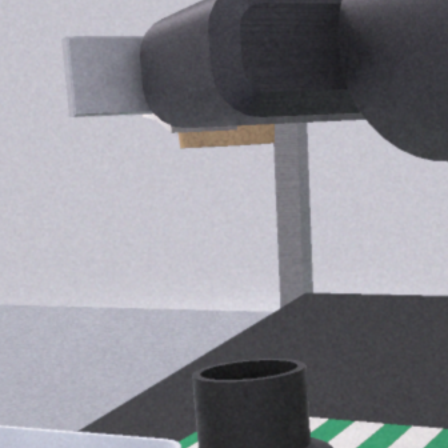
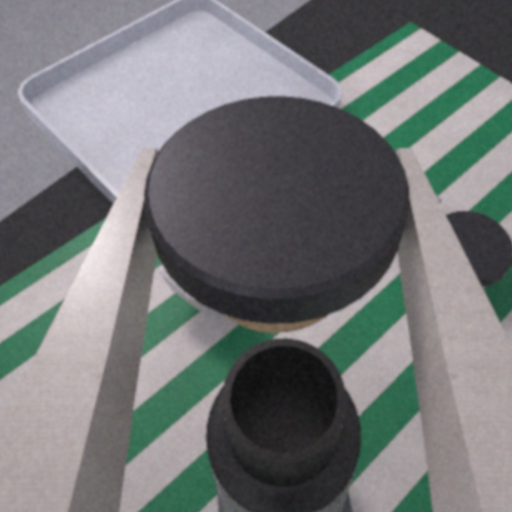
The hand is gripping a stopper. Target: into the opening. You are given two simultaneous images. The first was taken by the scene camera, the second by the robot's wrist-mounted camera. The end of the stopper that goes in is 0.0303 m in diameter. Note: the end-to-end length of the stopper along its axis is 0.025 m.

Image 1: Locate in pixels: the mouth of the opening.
[249, 369]

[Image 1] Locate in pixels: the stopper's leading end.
[227, 145]

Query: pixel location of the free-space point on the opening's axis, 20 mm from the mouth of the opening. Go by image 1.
[244, 307]

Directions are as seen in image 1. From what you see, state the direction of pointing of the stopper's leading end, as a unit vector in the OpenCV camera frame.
[0.06, 0.99, 0.11]

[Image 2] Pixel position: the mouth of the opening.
[284, 395]

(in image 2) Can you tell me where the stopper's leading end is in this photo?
[276, 263]

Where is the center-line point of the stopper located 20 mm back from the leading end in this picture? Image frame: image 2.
[277, 197]

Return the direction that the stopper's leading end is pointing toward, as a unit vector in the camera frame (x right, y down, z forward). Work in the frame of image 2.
[0.00, 0.66, 0.75]

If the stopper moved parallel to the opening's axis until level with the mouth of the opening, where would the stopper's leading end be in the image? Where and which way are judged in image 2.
[278, 401]

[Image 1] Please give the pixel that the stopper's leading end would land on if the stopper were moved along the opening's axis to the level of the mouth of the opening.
[245, 371]

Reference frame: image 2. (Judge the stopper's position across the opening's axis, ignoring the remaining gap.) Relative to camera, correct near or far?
Far

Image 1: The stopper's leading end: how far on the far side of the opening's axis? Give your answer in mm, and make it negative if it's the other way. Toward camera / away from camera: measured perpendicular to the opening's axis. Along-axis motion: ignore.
-2

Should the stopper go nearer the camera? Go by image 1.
No

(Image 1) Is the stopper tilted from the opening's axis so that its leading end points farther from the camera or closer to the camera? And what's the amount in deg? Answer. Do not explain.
0 degrees
